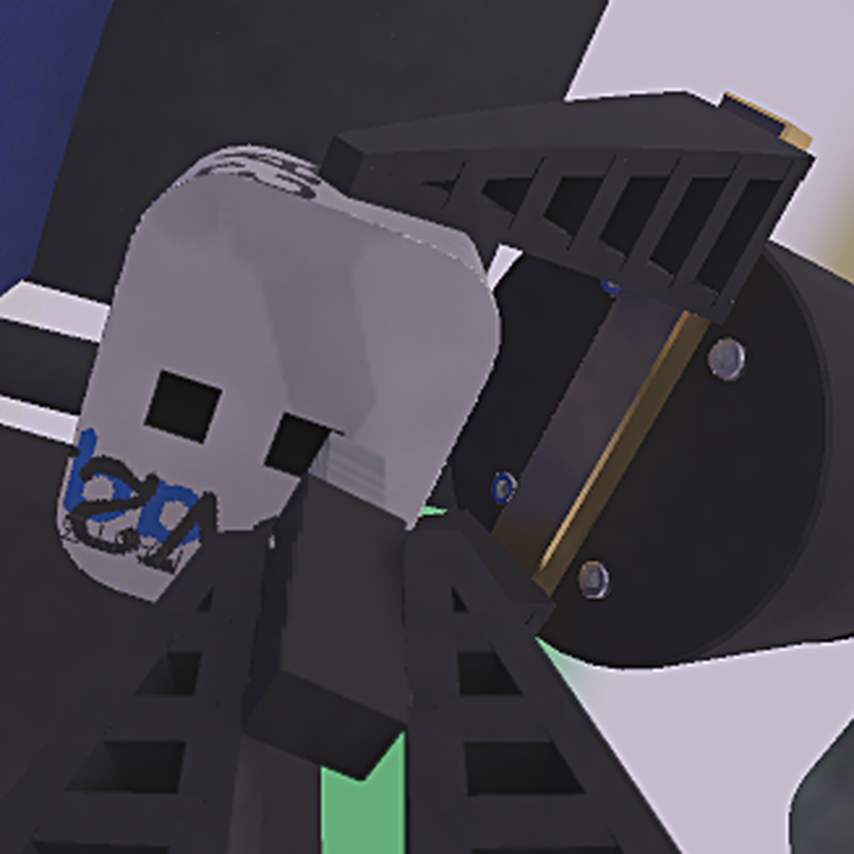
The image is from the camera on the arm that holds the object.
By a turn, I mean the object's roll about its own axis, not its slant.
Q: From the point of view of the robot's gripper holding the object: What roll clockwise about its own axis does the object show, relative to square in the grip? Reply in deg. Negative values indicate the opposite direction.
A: 29.5
